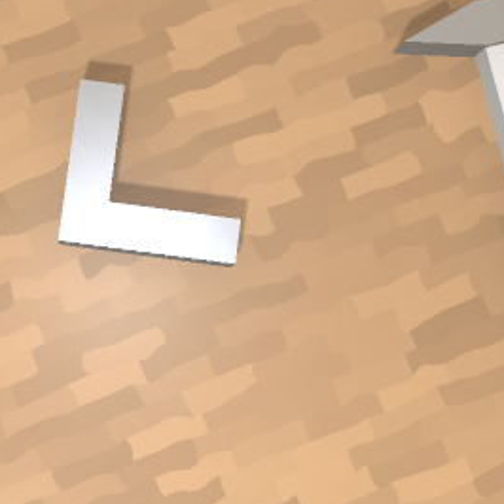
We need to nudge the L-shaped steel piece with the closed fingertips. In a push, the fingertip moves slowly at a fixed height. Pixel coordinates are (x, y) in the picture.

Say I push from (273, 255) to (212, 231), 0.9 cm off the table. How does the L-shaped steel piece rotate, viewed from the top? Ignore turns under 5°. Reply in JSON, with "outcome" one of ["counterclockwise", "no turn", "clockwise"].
{"outcome": "no turn"}
